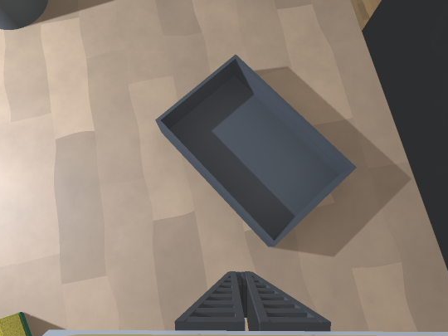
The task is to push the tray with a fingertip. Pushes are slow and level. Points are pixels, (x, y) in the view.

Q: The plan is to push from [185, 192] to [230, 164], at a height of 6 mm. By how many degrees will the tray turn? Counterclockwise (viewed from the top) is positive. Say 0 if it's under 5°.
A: 0
